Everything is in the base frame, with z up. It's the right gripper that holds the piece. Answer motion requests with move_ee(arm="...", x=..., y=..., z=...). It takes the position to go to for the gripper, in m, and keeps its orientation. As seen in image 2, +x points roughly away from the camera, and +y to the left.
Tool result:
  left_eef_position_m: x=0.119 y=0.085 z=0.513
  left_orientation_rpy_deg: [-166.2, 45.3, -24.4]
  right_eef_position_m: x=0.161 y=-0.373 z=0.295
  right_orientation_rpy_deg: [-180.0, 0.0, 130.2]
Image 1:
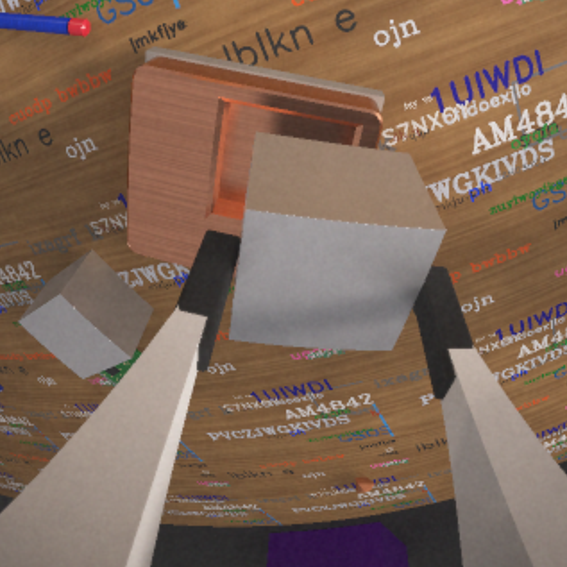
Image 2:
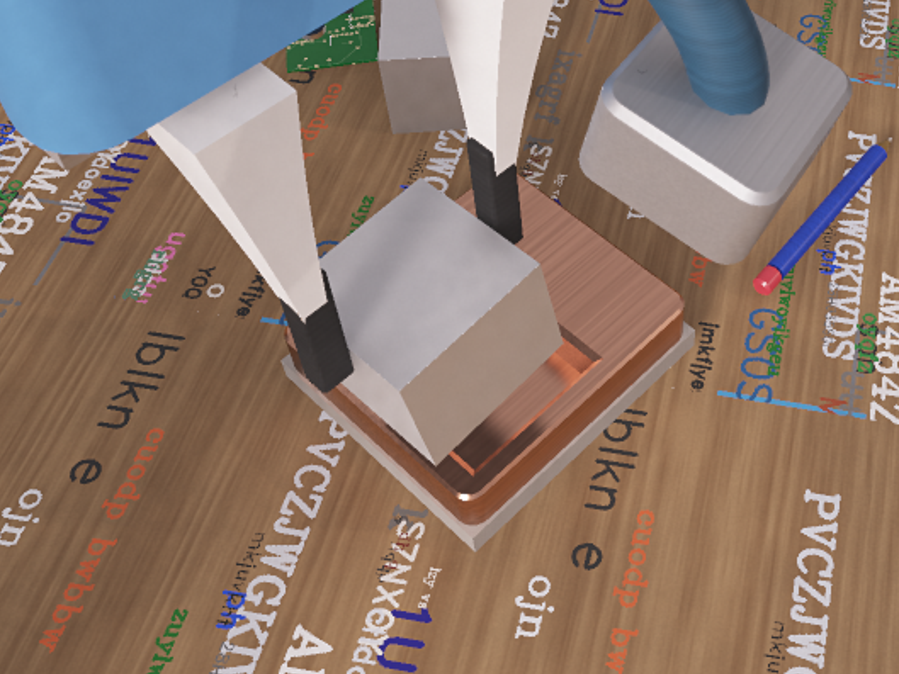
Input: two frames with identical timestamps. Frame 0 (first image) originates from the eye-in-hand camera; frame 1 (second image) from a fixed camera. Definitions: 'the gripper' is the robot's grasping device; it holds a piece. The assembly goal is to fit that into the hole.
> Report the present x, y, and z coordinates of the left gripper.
x=0.119 y=0.085 z=0.513
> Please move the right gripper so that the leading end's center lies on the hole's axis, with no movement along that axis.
move_ee(arm="right", x=0.174, y=-0.381, z=0.295)
